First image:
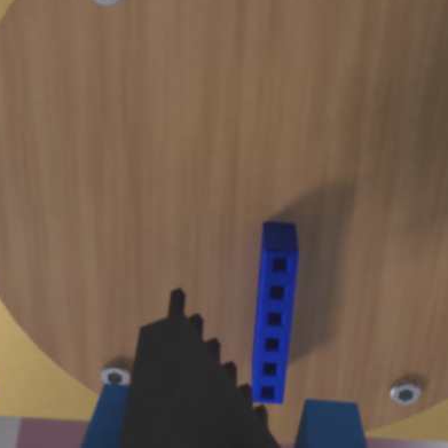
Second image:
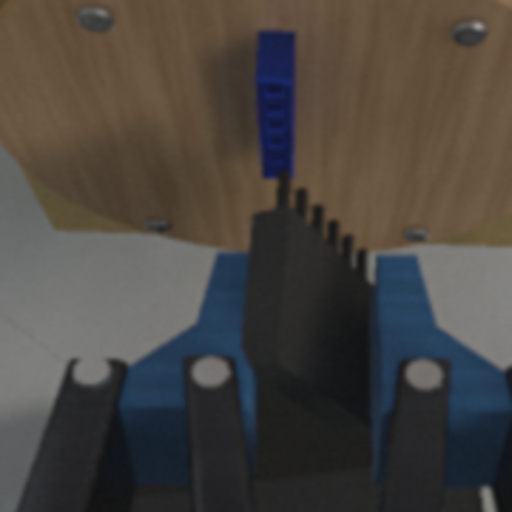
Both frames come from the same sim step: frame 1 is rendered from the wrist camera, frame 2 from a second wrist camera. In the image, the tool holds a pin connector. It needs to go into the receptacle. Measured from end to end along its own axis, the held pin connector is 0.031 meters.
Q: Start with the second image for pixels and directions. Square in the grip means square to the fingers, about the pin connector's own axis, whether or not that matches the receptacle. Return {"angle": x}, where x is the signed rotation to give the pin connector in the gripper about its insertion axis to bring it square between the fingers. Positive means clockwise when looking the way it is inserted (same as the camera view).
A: {"angle": 30}
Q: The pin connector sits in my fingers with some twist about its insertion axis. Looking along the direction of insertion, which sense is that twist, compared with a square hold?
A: Counterclockwise
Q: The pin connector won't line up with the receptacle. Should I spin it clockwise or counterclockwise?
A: Spin it 30° clockwise.
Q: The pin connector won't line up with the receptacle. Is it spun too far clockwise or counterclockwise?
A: It's spun 30° too far counterclockwise.
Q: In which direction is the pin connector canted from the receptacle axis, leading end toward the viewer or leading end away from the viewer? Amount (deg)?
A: away, 5 degrees
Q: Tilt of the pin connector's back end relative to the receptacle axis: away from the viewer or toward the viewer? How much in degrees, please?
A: toward, 5 degrees
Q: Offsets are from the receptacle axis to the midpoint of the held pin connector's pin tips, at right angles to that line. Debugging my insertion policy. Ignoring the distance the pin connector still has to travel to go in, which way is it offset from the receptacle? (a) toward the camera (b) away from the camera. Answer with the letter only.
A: b
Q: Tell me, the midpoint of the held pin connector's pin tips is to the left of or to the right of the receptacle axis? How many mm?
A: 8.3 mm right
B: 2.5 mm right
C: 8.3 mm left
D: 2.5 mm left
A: A
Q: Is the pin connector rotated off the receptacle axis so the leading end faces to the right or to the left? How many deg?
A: right, 1 degree
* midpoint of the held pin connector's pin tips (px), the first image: (221, 354)
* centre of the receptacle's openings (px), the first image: (274, 332)
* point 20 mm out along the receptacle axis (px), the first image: (279, 431)
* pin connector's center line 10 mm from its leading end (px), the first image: (220, 413)
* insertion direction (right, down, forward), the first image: [0.03, -0.39, 0.92]
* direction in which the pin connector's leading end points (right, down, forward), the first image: [0.02, -0.48, 0.88]
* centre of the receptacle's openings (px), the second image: (276, 135)
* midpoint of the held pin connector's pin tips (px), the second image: (326, 214)
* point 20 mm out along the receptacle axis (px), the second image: (269, 255)
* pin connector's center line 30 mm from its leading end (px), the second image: (316, 396)
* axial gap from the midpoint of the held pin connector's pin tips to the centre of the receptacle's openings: 10.9 mm
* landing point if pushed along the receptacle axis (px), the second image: (328, 151)
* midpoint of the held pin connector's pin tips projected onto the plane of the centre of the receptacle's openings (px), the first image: (224, 306)
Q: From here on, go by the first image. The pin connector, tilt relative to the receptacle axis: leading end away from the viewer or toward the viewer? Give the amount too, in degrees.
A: toward, 6 degrees
